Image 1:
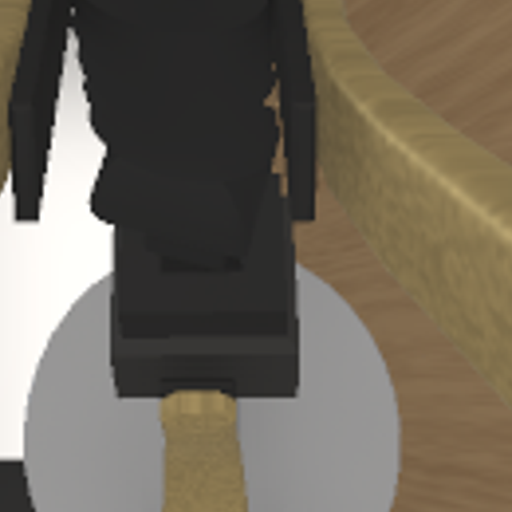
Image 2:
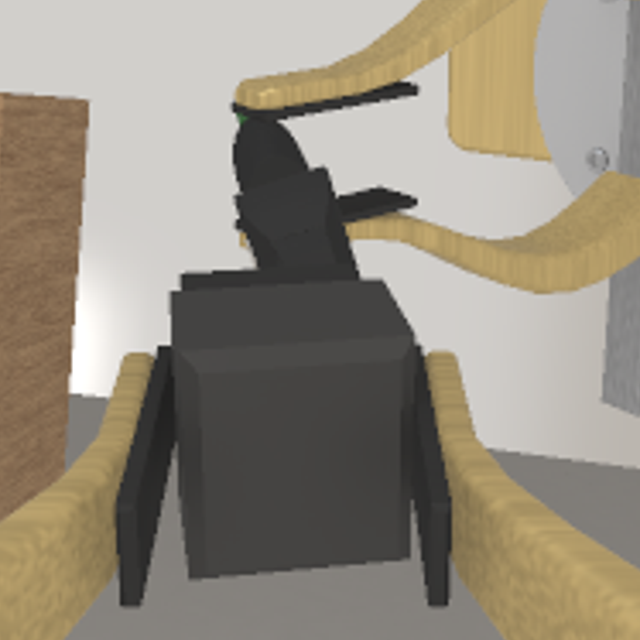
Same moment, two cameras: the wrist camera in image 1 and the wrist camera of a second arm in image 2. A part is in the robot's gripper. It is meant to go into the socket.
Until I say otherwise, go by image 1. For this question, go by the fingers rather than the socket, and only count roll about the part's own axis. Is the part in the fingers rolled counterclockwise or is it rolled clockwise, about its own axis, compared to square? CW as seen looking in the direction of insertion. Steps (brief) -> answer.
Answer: Across its leading end, its midline runs from (156, 225) to (229, 244)
Square in the fingers, that would run from (154, 235) to (230, 234)
So it's rolled about 16° clockwise
Answer: clockwise
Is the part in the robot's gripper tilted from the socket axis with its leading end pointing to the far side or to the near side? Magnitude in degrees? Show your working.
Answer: Leading end at (192, 235)
30 mm back along its center line: (178, 90)
If it were straight, that would be at (182, 86)
The difference has a component of 4.3 px to the near side
At about 9.74 px/mm, that's 4.3 / 9.74 = 0.4 mm
Its tail end leans asin(0.4 / 30) = 1° that way, so its leading end points to the far side
Answer: far side, 1°
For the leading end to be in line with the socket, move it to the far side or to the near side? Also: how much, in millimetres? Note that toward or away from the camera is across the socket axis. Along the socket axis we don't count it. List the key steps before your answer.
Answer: Image 1: leading end at (192, 235), socket at (201, 240)
Image 2: leading end at (315, 282), socket at (267, 355)
Let g be the gap along the axis, d the offset away from image 1's camera, and s the offset to the right in image 1
s ≈ -1.0 mm
In image 1 it looks 0.6 mm out along the axis: 0.43 g + 0.9 d + 0.01 s = 0.6
In image 2 it looks 7.9 mm across the axis (right is positive): -0.95 d - 0.31 s = 7.9
Solving: g = 18.1 mm, d = -8.0 mm
Answer: far side, 8.0 mm
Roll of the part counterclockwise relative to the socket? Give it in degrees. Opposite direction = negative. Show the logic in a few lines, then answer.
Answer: Across its leading end, its midline runs from (156, 225) to (229, 244)
Matched to the socket, that would run from (154, 235) to (230, 234)
So it's rolled about 16° clockwise
Answer: -16
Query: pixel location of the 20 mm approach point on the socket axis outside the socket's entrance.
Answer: (197, 158)
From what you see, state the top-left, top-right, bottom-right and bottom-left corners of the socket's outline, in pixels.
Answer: (163, 213), (239, 212), (241, 268), (162, 269)
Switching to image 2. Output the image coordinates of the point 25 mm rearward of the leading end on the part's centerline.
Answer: (288, 214)
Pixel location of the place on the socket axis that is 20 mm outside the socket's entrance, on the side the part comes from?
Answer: (245, 286)
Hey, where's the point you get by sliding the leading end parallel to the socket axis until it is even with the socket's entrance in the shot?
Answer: (343, 345)
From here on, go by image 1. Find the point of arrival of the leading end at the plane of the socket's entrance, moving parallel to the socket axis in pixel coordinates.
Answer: (197, 307)
